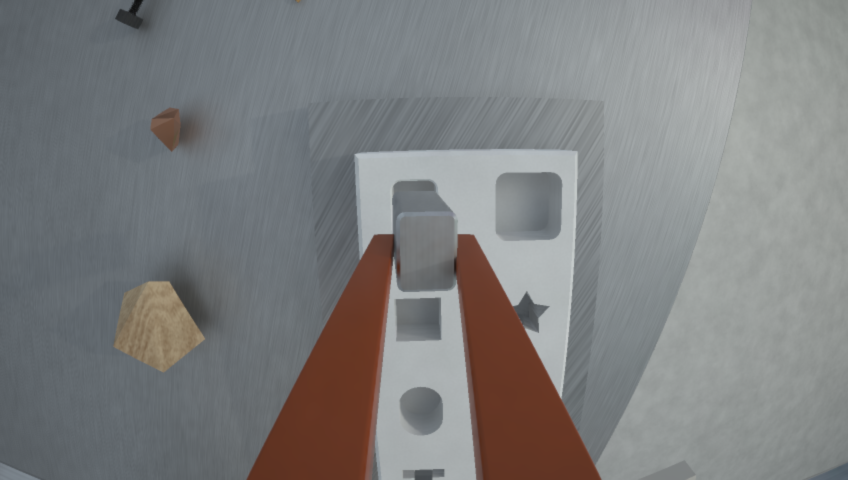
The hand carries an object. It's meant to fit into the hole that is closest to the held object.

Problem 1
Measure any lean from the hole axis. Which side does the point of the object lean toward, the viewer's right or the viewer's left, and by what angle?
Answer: The viewer's left, 4°
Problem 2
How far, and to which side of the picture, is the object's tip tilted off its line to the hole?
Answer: 4° to the left
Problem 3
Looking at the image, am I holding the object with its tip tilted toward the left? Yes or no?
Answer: Yes
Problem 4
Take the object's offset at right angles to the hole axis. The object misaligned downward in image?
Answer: No
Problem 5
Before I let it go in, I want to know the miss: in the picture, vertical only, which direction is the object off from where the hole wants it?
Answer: Up
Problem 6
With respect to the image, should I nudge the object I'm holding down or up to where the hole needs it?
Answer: down
